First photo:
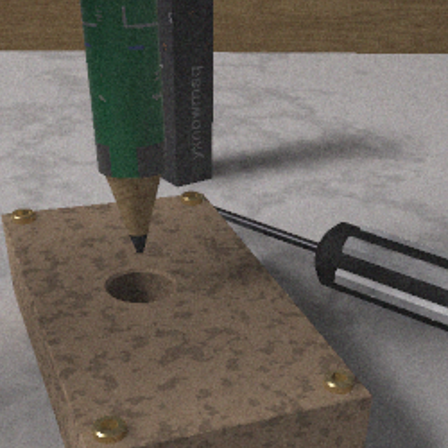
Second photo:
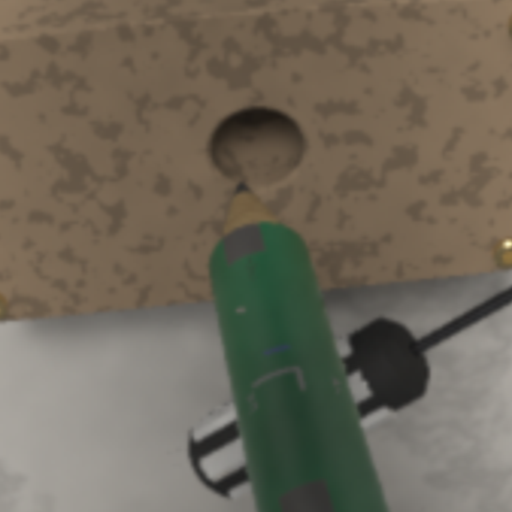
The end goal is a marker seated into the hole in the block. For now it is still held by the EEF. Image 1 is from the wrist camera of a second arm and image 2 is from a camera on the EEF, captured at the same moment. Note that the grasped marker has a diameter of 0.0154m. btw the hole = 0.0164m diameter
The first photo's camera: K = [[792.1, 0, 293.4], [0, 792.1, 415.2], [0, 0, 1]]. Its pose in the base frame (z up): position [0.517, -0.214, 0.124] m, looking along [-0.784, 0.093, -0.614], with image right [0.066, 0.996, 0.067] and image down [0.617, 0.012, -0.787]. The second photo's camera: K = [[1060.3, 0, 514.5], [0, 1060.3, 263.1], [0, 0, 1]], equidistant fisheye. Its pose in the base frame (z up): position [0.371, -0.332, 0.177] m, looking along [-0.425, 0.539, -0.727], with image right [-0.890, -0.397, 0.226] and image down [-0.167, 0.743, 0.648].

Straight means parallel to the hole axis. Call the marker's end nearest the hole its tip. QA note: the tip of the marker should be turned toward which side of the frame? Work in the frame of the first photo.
Left
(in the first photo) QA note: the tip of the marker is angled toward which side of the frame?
Right
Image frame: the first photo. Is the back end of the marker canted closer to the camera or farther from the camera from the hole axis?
farther
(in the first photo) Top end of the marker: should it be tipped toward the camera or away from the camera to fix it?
toward
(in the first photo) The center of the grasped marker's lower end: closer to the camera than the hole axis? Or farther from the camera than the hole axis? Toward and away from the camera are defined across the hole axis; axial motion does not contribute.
closer
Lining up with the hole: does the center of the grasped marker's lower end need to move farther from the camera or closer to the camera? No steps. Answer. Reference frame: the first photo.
farther
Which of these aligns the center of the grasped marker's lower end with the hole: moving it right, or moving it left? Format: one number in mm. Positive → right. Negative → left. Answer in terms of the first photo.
-0.2
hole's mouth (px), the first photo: (141, 284)
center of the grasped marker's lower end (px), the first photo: (140, 252)
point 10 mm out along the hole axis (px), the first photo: (138, 248)
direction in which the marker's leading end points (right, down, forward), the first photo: [-0.02, 0.84, 0.54]
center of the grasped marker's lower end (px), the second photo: (241, 185)
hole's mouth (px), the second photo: (257, 150)
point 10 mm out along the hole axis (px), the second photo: (259, 184)
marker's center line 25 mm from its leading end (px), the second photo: (264, 285)
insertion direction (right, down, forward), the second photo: [-0.23, -0.65, 0.73]
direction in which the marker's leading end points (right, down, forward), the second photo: [-0.33, -0.63, 0.70]
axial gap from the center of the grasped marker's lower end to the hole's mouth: 10.4 mm
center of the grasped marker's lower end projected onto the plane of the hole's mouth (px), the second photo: (239, 149)
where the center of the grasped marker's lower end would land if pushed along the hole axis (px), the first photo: (142, 290)
